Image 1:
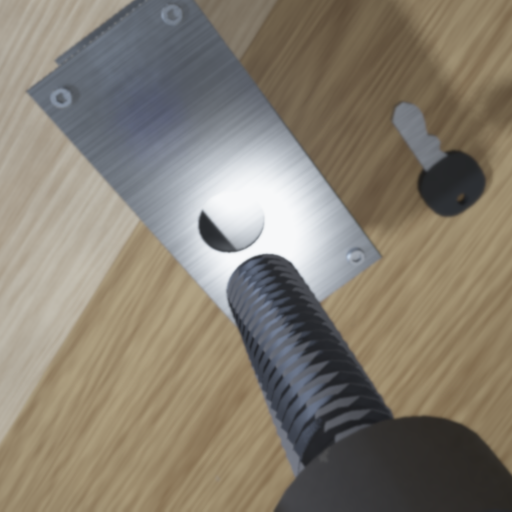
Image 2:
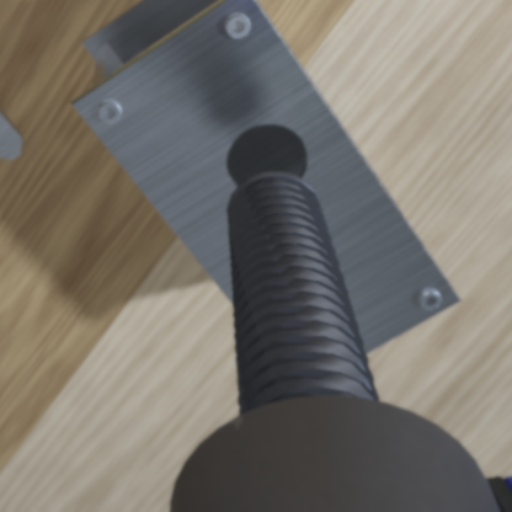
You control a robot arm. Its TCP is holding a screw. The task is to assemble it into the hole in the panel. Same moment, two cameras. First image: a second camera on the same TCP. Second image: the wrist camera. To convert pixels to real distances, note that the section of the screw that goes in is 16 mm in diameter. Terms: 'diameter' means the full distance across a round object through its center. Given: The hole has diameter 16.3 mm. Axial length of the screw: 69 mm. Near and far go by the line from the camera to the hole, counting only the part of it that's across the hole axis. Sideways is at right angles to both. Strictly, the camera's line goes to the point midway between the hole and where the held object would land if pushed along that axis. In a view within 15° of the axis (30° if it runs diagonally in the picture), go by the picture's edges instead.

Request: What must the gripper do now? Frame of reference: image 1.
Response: Tilt the screw's back end 6 degrees left, pivoting on its tip. Shift the screw 2.5 mm left and 3.8 mm to the near side. Then slide it straight in.
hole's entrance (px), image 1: (231, 223)
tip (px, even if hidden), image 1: (262, 286)
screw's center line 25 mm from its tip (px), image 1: (302, 364)
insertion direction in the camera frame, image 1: [-0.15, -0.28, 0.95]
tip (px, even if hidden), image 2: (274, 211)
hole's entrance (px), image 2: (267, 161)
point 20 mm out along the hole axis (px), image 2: (288, 215)
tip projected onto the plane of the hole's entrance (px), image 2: (251, 147)
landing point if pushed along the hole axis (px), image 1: (245, 233)

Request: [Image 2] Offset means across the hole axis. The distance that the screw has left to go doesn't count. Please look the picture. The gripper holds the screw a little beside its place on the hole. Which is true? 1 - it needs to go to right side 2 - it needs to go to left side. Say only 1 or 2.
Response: 1

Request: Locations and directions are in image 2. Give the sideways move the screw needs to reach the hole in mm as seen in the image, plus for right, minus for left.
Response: +2.0 mm
